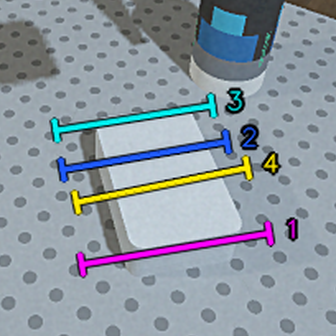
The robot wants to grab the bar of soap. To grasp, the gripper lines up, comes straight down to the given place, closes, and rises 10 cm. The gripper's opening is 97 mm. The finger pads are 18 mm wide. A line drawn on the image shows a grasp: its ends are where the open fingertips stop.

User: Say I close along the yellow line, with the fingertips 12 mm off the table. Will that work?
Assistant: Yes.
